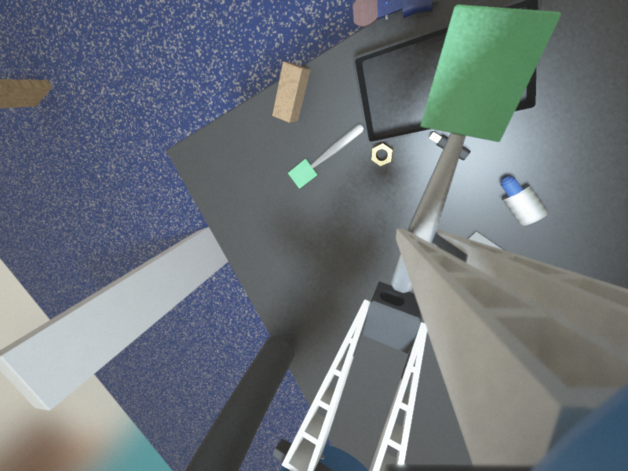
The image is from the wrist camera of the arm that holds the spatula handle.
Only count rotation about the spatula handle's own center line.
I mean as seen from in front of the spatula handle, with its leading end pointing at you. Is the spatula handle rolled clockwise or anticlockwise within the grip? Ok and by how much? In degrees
25° anticlockwise

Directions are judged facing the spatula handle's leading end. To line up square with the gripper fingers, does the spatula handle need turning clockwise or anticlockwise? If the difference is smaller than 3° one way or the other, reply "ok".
clockwise
